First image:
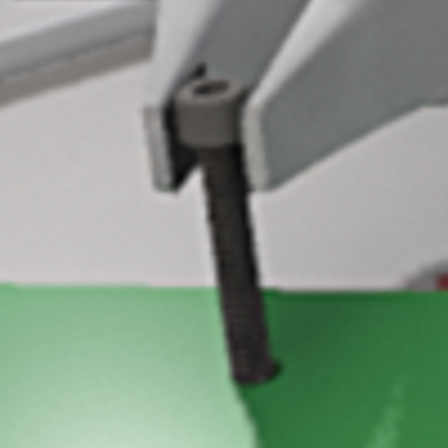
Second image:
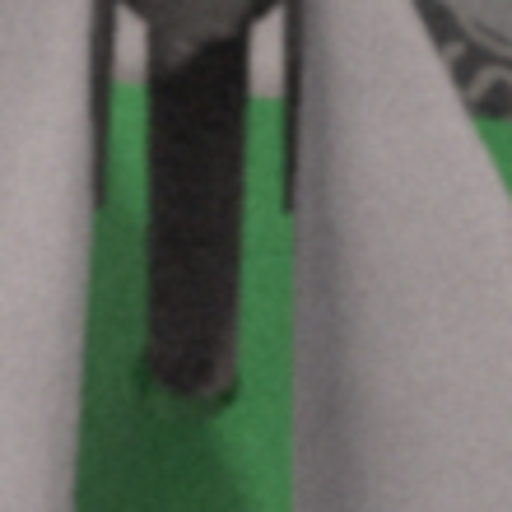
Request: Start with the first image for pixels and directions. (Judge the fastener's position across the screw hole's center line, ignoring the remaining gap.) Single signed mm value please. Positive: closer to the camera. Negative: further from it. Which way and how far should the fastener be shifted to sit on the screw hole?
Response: -0.7
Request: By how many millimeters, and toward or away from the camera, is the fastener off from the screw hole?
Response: 0.7 mm toward the camera.
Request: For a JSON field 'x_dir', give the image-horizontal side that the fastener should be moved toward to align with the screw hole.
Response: right
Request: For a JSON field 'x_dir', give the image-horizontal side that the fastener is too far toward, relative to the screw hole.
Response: left
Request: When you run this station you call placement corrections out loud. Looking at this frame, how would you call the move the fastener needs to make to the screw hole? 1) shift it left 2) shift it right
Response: 2
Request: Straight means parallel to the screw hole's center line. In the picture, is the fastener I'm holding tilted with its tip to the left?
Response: Yes
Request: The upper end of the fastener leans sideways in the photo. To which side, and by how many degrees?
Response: Right, 3°
